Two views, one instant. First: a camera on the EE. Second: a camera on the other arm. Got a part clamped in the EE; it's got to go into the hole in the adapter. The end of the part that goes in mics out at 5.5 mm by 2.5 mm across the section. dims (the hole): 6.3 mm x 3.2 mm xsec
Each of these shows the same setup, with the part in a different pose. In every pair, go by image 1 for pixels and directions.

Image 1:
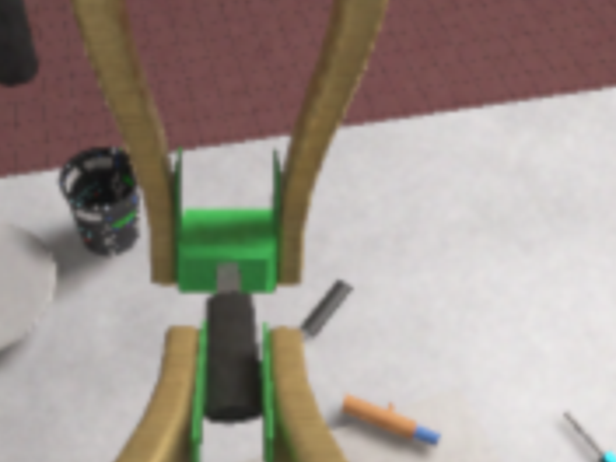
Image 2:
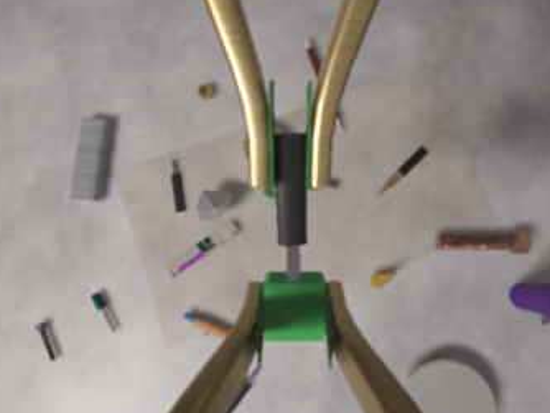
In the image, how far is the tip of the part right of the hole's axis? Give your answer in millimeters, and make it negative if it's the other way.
0
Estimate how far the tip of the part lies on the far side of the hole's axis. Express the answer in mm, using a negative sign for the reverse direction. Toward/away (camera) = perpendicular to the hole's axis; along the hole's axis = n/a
-3
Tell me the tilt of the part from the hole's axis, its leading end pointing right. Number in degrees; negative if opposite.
-1.2

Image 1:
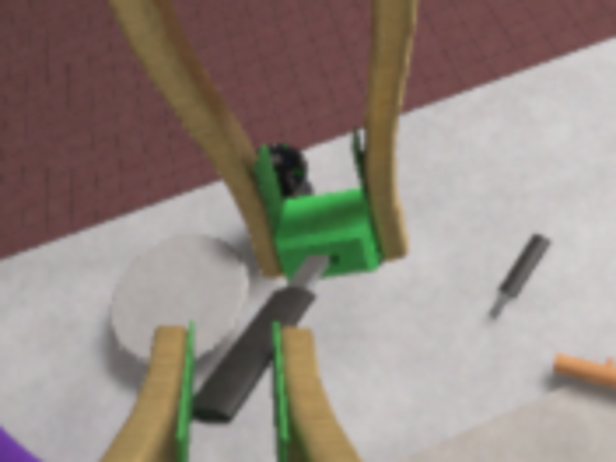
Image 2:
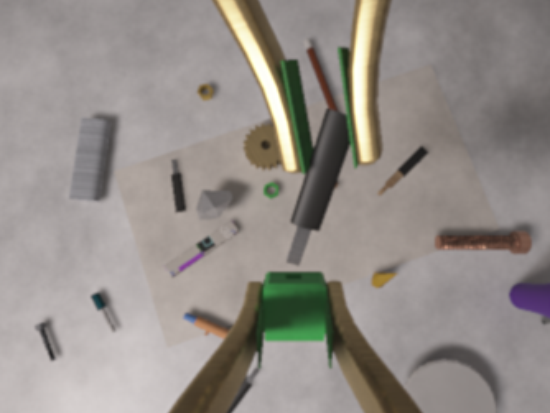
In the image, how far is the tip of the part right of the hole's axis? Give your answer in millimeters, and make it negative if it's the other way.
-2
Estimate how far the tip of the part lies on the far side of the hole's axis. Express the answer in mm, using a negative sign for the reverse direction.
-6
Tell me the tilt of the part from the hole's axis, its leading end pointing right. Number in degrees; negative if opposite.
15.8
